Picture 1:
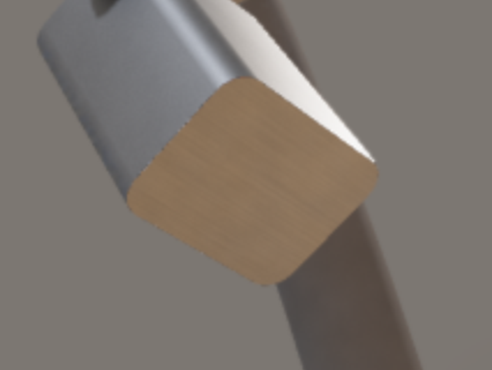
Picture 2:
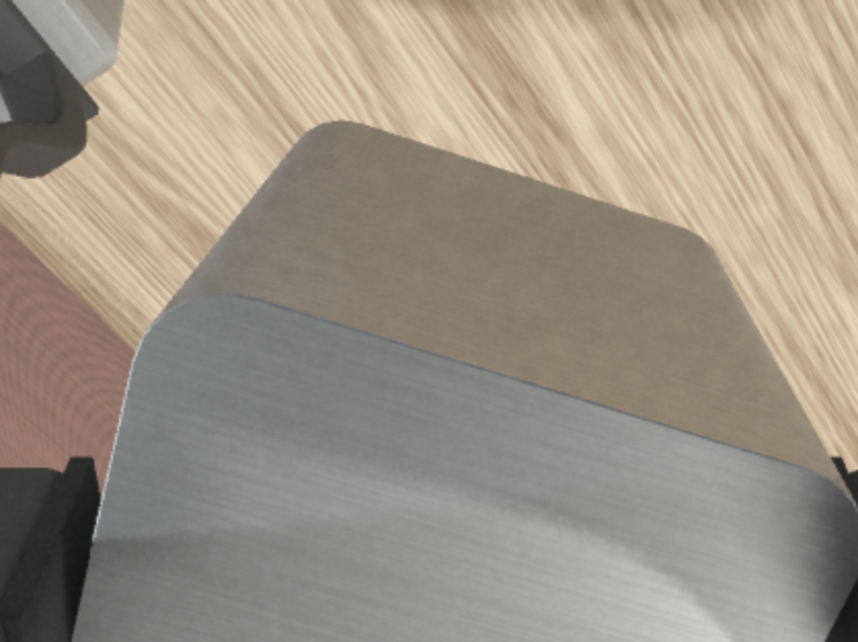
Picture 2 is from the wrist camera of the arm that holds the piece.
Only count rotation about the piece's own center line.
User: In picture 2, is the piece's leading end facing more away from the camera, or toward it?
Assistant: away
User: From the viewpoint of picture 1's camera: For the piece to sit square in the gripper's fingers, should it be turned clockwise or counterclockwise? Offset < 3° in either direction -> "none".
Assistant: clockwise
